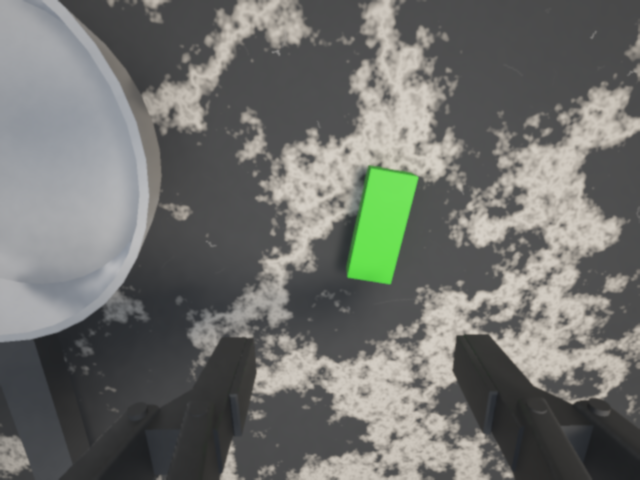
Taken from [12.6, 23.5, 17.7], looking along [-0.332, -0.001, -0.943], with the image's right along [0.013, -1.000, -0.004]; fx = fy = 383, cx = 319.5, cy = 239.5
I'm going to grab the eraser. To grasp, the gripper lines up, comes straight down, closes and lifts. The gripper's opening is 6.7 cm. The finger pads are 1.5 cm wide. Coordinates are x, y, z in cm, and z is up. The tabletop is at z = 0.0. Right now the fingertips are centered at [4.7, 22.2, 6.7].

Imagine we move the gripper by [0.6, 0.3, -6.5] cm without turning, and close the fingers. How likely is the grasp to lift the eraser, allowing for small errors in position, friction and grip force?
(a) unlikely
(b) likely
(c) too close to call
c
